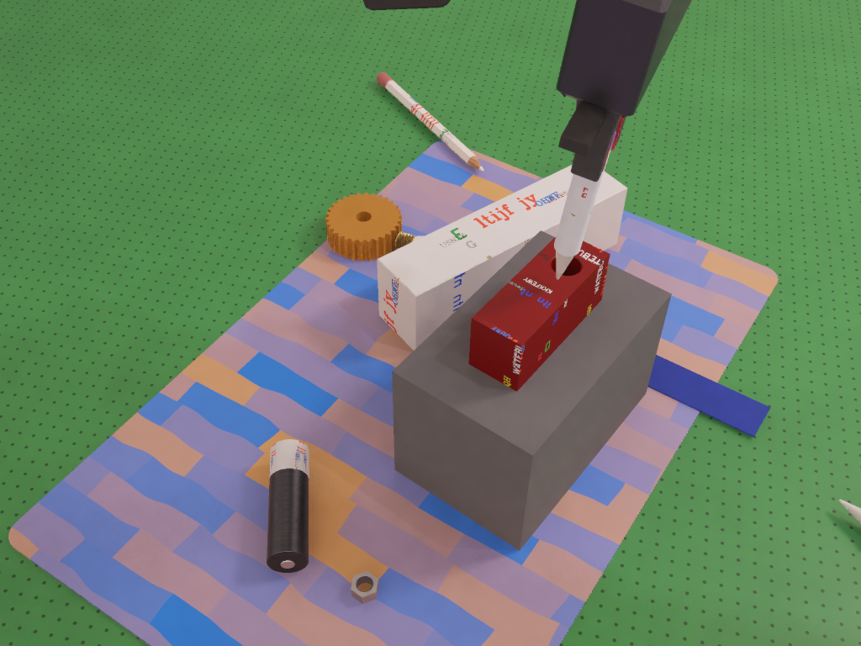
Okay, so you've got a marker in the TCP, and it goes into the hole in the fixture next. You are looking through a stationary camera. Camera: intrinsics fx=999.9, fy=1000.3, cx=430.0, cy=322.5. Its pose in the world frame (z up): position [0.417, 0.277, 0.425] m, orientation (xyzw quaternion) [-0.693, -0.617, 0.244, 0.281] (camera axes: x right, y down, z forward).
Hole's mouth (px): (566, 264)
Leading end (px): (557, 278)
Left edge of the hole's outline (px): (551, 262)
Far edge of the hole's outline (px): (567, 254)
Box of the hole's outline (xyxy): [551, 254, 581, 275]
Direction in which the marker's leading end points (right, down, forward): [-0.08, 0.60, 0.80]
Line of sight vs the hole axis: 48°
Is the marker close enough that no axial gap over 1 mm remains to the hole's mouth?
No
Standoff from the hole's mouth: 5.0 mm
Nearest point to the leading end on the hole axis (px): (567, 257)
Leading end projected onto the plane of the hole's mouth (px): (556, 286)
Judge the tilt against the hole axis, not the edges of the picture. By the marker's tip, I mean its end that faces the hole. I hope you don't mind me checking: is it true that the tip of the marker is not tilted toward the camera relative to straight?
Yes
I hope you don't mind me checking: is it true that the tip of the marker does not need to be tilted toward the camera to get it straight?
No
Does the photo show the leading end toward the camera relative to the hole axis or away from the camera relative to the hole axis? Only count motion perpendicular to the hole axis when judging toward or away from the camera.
Toward
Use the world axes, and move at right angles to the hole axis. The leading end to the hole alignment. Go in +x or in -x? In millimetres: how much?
14.6 mm -x
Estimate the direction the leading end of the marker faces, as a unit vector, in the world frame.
[-0.12, -0.06, -0.99]
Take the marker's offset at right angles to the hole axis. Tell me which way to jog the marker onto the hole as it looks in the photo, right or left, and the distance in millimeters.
Right, 3.3 millimeters
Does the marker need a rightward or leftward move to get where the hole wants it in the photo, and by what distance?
Rightward, 3.3 mm
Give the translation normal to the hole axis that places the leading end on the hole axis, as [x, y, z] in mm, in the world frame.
[-14.6, 8.1, 0.0]
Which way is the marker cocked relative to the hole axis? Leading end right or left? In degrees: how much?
5° left
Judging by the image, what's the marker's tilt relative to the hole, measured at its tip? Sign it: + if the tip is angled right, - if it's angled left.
-5°
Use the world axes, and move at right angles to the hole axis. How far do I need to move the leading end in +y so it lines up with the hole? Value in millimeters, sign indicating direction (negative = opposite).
8.1
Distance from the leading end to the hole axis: 16.7 mm
